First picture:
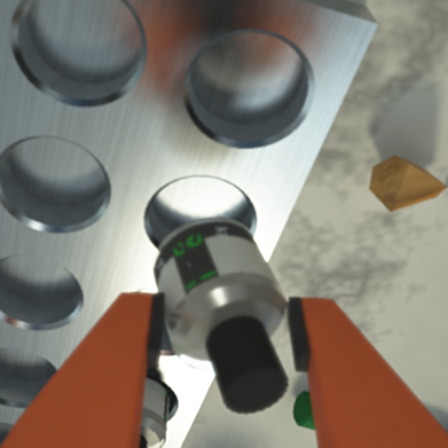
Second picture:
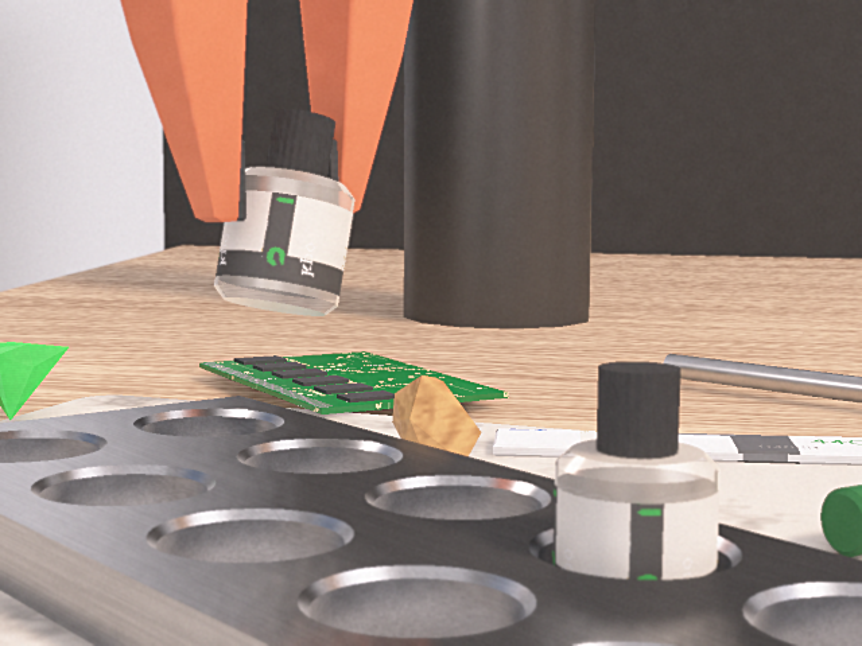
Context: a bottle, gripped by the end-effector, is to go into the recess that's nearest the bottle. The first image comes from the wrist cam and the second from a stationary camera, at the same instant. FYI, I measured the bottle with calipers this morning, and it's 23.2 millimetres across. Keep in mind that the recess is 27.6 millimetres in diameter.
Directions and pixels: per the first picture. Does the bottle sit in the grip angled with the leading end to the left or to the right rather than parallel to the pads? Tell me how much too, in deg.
left, 15 degrees

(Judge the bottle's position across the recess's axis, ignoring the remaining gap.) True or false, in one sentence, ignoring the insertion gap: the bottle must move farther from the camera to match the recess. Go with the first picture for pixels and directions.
True, it must move farther from the camera.

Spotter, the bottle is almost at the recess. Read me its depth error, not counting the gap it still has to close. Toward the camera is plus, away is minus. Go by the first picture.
+12 mm

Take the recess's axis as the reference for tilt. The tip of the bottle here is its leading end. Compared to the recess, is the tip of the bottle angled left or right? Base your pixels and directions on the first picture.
Left.

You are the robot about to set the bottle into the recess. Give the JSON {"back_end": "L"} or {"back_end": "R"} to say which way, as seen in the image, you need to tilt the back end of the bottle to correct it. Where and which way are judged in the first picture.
{"back_end": "L"}
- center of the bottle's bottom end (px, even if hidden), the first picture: [203, 255]
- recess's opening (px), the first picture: [200, 222]
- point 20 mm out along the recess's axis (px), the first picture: [199, 274]
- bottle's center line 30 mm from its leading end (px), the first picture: [245, 362]
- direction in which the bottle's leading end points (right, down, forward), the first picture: [-0.24, -0.52, 0.82]
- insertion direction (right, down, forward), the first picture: [0.02, -0.55, 0.84]
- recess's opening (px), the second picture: [320, 455]
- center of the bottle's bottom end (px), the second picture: [274, 306]
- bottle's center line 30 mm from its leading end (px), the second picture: [300, 149]
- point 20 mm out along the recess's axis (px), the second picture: [320, 346]
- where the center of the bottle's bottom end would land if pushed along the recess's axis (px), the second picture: [274, 446]
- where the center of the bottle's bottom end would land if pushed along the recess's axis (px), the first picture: [204, 186]

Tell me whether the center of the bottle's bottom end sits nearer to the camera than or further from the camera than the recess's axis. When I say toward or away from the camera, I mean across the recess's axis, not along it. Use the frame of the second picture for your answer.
further

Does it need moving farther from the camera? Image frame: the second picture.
No.

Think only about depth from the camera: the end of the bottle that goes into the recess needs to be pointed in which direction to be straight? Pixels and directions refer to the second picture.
Away from the camera

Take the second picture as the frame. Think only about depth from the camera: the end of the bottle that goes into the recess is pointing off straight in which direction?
Toward the camera
